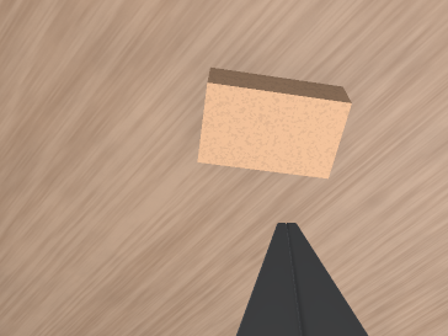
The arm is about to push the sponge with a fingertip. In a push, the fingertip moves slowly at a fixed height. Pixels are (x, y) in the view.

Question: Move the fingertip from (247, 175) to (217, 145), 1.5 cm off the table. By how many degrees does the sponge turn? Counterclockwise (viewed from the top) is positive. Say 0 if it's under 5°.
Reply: -13
